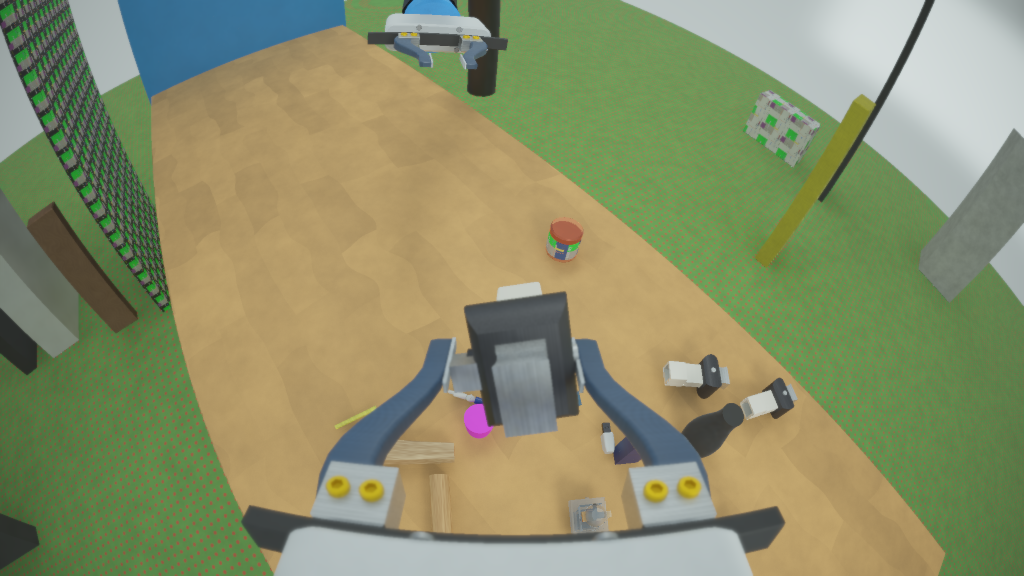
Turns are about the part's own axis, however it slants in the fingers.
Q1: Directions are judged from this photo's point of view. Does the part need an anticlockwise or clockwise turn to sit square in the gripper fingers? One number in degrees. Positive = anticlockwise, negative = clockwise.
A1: -9
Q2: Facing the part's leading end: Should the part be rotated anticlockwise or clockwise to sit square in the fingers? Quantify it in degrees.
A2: Anticlockwise, 9°
